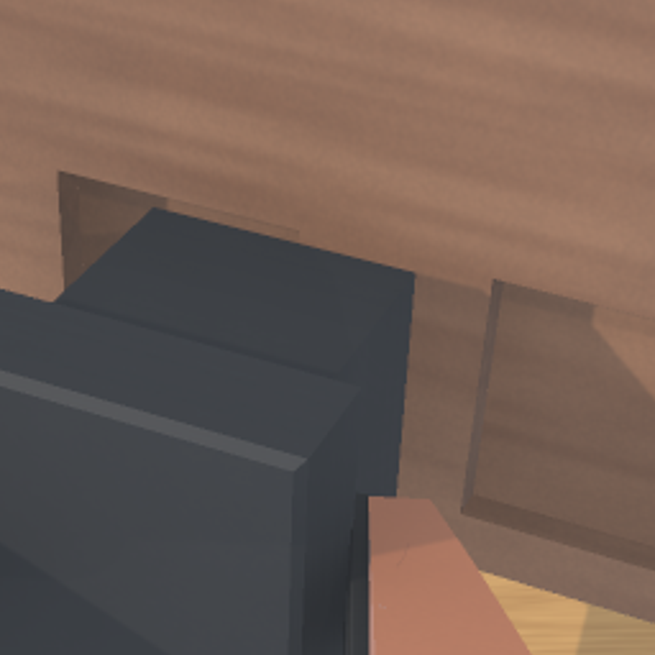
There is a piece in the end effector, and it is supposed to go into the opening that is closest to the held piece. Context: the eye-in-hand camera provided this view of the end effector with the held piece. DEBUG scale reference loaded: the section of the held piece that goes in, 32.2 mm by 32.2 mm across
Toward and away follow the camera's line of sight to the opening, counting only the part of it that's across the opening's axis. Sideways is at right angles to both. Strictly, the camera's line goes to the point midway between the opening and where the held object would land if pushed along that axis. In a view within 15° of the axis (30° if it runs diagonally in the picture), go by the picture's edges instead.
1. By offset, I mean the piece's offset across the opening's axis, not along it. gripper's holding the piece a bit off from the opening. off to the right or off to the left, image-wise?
to the right
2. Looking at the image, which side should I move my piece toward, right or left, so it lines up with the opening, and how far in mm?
Left, 12.2 mm
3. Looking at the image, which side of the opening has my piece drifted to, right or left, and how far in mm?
Right, 12.2 mm
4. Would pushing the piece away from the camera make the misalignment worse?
No
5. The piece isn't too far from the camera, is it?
No, it isn't.
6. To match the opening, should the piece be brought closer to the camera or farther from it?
Farther
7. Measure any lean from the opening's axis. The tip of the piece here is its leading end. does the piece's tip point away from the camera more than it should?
no
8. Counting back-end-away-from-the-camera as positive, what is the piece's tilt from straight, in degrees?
2 degrees
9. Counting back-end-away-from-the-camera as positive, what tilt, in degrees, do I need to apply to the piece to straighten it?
-2 degrees
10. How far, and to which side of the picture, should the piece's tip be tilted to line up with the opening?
2° to the right
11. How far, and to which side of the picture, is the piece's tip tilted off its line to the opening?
2° to the left
